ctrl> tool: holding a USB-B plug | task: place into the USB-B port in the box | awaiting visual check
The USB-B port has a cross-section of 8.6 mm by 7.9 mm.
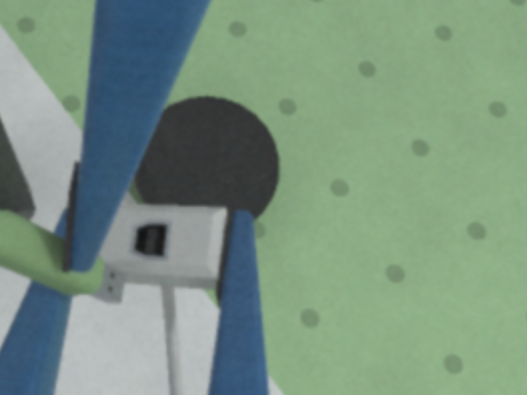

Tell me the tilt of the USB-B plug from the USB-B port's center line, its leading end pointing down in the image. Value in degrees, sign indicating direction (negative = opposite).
+5
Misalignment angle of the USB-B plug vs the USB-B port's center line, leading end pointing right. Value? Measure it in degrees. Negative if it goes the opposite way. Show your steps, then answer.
Leading end at (112, 288)
30 mm back along its center line: (36, 253)
If it were straight, that would be at (80, 256)
The difference has a component of 47.2 px left
At about 4.29 px/mm, that's 47.2 / 4.29 = 11.0 mm
Its back end leans asin(11.0 / 30) = 22° that way, so its leading end points right
Answer: +22
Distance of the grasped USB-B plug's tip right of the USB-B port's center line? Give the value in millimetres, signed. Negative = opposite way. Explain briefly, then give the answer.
Leading end at (112, 288), USB-B port at (150, 239)
Gap along the axis ≈ 1.7 mm
Pushed straight in, it lands at (114, 290)
Its miss has a component of 38.3 px left
Scale that way ≈ 3.85 px/mm
Offset = 38.3 / 3.85 = 9.9 mm
Answer: -9.9
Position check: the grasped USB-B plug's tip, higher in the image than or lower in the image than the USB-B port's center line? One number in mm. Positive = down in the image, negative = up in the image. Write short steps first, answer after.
Leading end at (112, 288), USB-B port at (150, 239)
Gap along the axis ≈ 1.7 mm
Pushed straight in, it lands at (114, 290)
Its miss has a component of 46.8 px down in the image
Scale that way ≈ 3.73 px/mm
Offset = 46.8 / 3.73 = 12.5 mm
Answer: +12.5
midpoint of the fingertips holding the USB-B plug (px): (17, 251)
